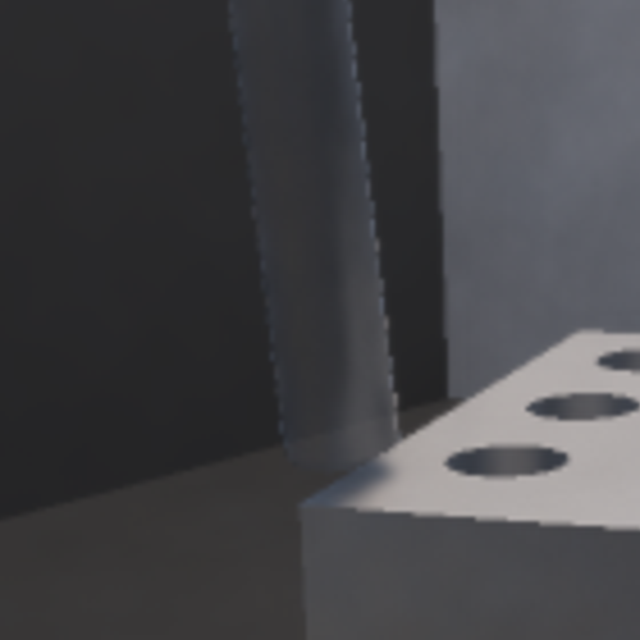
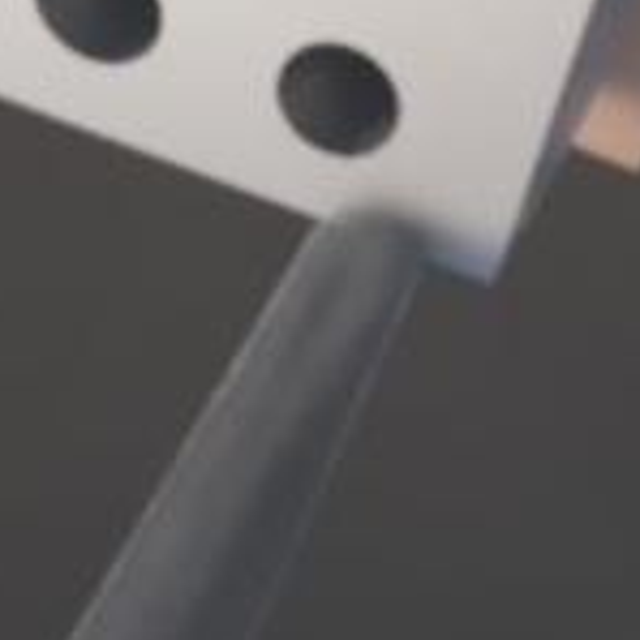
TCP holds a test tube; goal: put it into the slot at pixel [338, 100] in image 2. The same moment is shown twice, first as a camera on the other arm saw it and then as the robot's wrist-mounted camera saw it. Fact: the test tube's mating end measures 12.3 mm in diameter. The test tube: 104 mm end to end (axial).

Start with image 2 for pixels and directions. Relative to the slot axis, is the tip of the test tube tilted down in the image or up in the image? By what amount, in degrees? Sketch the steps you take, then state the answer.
Tip at (367, 252)
50 mm back along its center line: (228, 521)
If it were straight, that would be at (192, 486)
The difference has a component of 37.7 px down in the image
At about 9.93 px/mm, that's 37.7 / 9.93 = 3.8 mm
Its tail end leans asin(3.8 / 50) = 4° that way, so its tip points up in the image
Answer: Up, 4 degrees
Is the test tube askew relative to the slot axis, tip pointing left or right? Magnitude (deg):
Left, 2 degrees
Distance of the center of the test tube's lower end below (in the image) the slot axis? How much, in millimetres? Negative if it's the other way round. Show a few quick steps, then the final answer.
Tip at (367, 252), slot at (338, 100)
Gap along the axis ≈ 1.6 mm
Pushed straight in, it lands at (371, 246)
Its miss has a component of 149.2 px down in the image
Scale that way ≈ 8.54 px/mm
Offset = 149.2 / 8.54 = 17.5 mm
Answer: 17.5
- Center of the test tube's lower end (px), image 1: (343, 455)
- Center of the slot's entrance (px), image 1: (507, 460)
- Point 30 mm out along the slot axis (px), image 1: (497, 185)
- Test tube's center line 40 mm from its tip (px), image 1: (298, 87)
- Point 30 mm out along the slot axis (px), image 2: (235, 205)
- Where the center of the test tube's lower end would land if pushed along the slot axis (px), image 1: (344, 469)
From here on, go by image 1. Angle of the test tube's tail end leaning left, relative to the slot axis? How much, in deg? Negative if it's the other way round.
4
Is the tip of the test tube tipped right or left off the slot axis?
Right
